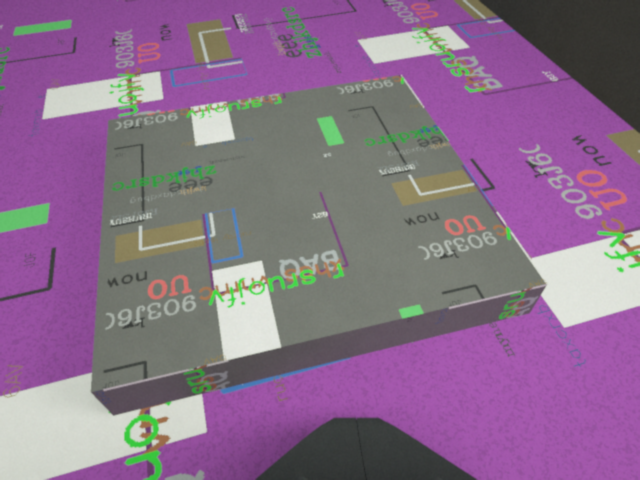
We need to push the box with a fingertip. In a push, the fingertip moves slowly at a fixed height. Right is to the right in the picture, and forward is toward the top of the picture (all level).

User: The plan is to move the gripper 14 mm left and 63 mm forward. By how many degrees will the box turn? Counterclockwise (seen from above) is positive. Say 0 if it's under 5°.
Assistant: 0

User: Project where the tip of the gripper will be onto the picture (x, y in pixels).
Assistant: [317, 279]

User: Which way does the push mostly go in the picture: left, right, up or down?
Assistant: up

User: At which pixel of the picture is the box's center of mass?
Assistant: [292, 204]

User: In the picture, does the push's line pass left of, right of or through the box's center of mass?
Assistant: Through it

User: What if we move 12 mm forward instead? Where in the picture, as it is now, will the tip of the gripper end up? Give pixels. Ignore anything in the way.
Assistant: [354, 390]

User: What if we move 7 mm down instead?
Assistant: [355, 428]

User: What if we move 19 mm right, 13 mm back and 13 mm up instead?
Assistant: [419, 447]

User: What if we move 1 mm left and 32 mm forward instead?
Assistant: [348, 342]
